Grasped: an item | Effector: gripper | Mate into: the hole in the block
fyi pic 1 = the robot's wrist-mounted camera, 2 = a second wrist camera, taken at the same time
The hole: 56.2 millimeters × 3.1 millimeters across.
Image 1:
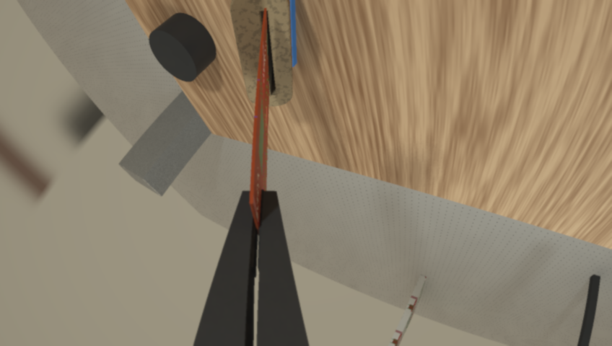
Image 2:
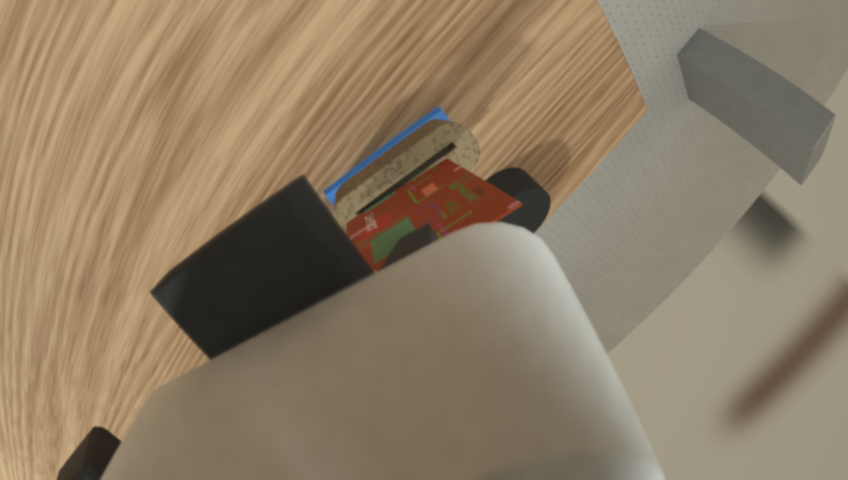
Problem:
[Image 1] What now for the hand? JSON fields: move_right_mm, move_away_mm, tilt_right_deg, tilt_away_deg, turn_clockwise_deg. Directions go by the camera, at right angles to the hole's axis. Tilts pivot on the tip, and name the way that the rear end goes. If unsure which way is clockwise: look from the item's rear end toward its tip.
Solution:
{"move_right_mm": 1.2, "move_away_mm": 6.4, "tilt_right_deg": 0, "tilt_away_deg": 0, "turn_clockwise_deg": -4}
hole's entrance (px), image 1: [269, 58]
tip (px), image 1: [267, 55]
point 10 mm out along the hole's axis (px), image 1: [268, 71]
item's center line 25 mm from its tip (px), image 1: [264, 93]
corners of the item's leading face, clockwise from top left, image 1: [264, 10], [266, 10], [269, 92], [267, 92]
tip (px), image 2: [396, 190]
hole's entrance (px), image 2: [406, 179]
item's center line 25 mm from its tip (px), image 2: [404, 204]
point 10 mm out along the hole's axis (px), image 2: [409, 183]
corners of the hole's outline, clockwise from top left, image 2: [355, 213], [453, 141], [457, 147], [359, 218]
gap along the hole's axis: 5.5 mm
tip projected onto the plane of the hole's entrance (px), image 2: [395, 188]
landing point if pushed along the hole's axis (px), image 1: [267, 48]
